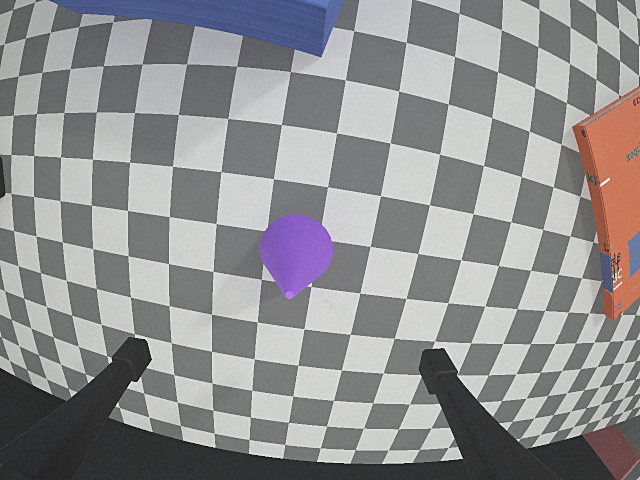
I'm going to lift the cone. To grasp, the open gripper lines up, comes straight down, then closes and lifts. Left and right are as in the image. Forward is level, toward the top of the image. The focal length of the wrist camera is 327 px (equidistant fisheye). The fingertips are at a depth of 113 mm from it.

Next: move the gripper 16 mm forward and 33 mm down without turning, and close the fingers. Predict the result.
It's held firmly, and lifts cleanly.

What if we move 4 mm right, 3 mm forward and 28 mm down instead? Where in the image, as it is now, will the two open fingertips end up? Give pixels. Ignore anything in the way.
(181, 311) and (412, 317)

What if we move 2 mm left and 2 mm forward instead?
(144, 346) and (415, 357)

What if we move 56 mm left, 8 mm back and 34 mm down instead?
(93, 316) and (279, 333)

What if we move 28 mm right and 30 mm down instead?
(233, 317) and (457, 317)
